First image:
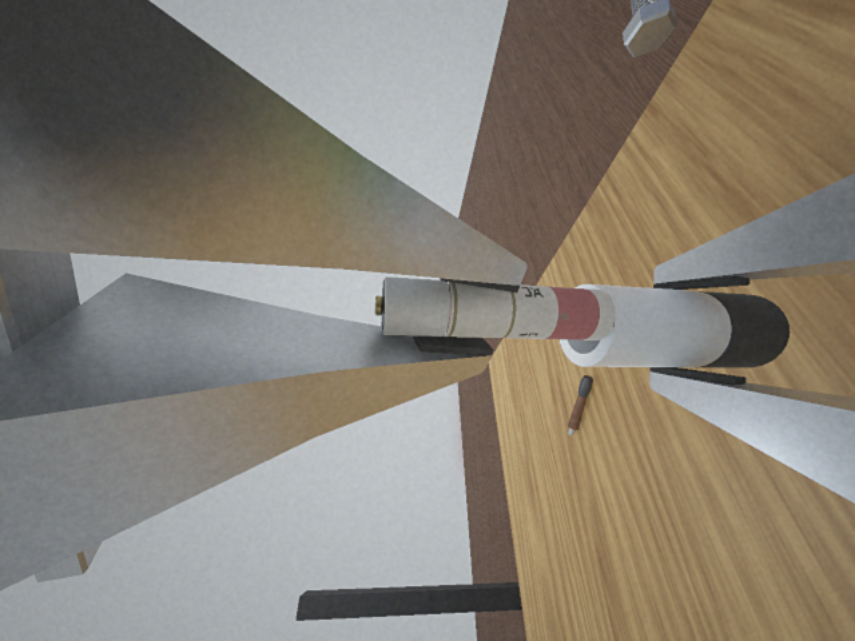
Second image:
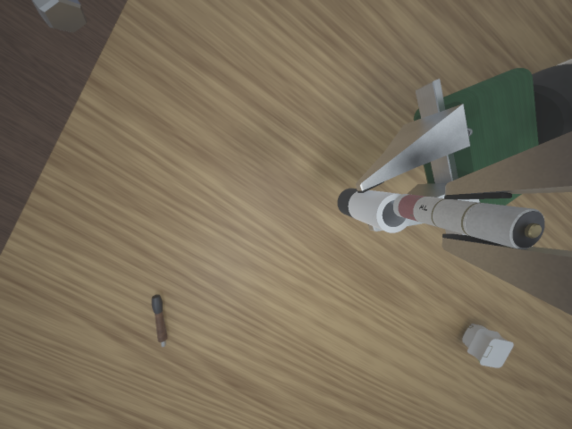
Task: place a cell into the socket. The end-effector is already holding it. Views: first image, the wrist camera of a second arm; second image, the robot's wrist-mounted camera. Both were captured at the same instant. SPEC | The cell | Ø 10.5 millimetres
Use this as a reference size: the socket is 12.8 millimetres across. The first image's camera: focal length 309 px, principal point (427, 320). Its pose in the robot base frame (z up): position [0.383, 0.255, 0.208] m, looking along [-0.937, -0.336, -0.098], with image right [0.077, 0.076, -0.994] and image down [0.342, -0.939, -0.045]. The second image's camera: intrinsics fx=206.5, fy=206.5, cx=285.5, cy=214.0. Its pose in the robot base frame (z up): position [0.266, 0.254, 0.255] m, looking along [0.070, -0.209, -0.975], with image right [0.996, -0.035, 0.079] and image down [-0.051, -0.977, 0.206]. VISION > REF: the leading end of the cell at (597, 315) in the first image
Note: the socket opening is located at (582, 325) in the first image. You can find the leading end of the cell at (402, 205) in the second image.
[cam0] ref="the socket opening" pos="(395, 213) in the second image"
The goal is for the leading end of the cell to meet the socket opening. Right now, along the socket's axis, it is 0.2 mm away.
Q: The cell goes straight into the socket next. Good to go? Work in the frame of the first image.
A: No. Move the cell 2 mm toward the bottom of the picture and 5 mm to the far side. Then push it straight in.
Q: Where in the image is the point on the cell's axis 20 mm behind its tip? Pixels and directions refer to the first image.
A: (506, 311)
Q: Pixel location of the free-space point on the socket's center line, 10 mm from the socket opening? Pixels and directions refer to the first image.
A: (541, 323)
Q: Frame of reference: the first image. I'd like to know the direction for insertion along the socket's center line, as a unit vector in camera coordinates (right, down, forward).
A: [0.98, 0.04, 0.18]
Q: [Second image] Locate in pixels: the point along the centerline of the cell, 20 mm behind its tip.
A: (442, 213)
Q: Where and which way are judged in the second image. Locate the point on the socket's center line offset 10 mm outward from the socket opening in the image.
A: (411, 217)
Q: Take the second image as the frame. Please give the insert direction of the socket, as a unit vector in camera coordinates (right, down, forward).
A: [-0.16, -0.18, 0.97]
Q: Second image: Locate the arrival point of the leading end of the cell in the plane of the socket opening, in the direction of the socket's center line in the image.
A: (402, 205)
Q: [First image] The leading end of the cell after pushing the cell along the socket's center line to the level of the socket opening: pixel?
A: (597, 315)
